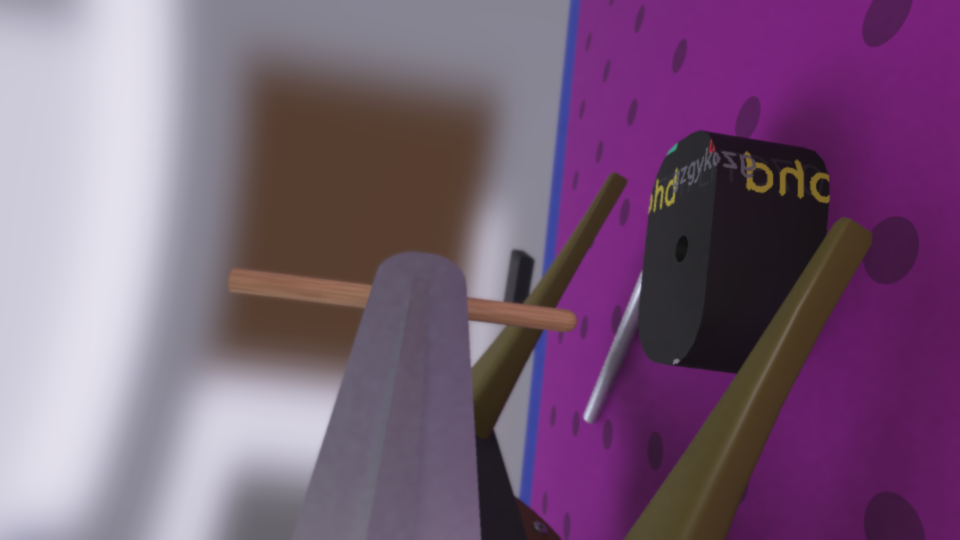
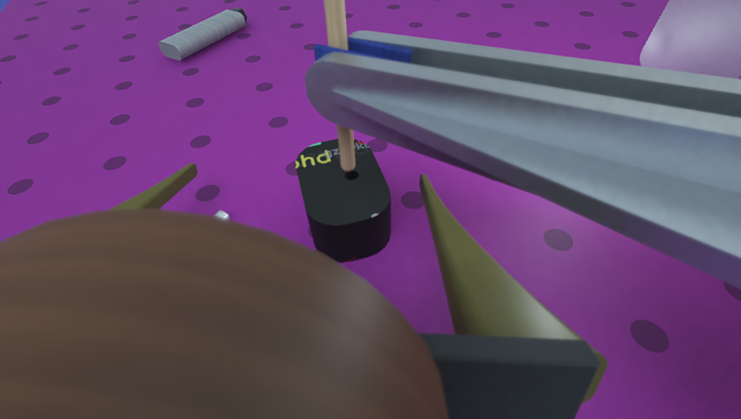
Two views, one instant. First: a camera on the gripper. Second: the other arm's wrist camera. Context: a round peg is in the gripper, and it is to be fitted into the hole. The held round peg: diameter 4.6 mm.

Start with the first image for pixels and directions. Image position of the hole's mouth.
[681, 248]
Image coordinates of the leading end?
[576, 322]
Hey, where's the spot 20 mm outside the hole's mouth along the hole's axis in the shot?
[585, 234]
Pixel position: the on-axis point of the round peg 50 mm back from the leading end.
[327, 291]
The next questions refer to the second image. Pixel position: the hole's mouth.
[351, 175]
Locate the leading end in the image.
[348, 169]
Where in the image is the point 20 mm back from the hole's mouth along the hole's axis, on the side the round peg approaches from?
[347, 132]
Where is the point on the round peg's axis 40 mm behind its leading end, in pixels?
[337, 44]
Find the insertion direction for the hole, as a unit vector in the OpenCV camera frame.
[0.04, 0.68, 0.73]
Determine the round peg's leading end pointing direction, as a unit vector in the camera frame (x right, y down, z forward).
[0.02, 0.68, 0.73]
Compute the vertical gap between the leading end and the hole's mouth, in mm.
19 mm
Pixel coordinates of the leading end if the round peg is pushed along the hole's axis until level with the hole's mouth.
[352, 209]
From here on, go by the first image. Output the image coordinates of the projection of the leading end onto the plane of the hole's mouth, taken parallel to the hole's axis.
[664, 334]
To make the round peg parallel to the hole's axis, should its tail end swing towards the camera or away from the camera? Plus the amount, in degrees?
away, 1.1 degrees
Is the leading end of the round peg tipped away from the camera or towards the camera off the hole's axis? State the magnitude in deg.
away, 1.1 degrees
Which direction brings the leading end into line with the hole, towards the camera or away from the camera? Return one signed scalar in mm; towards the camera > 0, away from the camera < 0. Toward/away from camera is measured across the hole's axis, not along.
2
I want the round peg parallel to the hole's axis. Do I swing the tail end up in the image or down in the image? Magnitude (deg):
up, 0.5 degrees
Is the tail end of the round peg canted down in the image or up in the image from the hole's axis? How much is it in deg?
down, 0.5 degrees
